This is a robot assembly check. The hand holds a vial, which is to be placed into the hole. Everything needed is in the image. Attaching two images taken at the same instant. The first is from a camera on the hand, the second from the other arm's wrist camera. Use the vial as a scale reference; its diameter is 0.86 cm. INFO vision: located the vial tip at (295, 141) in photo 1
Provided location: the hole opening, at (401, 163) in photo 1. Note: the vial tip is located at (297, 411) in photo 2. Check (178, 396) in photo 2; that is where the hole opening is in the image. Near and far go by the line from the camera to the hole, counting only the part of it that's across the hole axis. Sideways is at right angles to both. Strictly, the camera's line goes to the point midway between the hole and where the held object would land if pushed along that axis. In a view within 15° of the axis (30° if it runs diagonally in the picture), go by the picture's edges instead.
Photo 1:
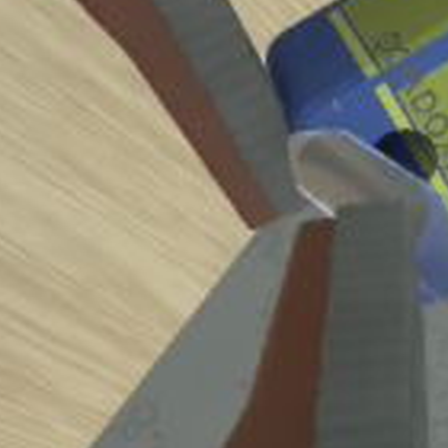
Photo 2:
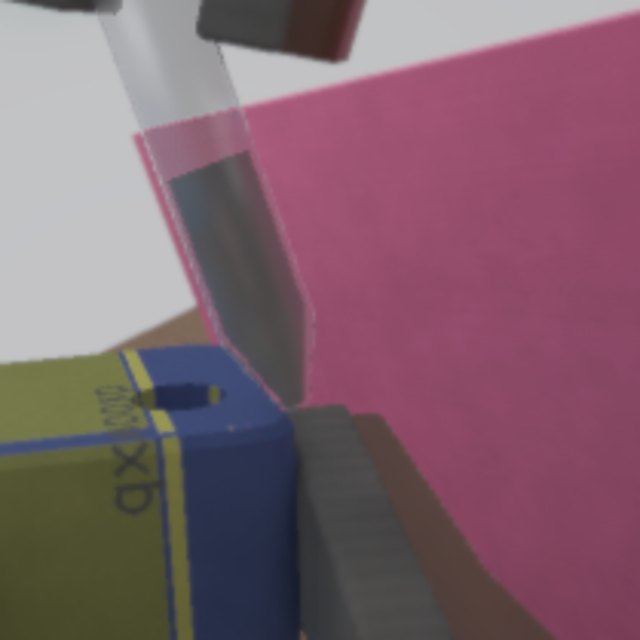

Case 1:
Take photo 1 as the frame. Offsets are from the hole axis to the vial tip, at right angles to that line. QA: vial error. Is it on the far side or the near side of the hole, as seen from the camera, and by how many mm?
Near side, 9.3 mm

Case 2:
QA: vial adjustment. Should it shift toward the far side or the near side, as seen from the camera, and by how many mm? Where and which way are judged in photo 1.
Far side, 9.3 mm

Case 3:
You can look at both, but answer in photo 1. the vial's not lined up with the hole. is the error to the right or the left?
to the left

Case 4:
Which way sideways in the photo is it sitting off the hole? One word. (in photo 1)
left

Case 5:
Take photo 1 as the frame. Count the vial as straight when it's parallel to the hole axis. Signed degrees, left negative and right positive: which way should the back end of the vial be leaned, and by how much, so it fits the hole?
-17°
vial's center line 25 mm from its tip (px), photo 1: (411, 224)
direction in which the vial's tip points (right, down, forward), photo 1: [-0.60, -0.35, 0.72]
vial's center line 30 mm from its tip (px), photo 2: (177, 82)
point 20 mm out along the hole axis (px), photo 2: (164, 185)
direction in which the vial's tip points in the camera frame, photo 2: [0.36, 0.92, 0.18]
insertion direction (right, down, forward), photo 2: [0.07, 0.96, 0.28]
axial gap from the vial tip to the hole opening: 0.5 mm
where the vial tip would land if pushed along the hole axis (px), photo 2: (298, 416)
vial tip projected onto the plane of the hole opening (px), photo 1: (294, 139)
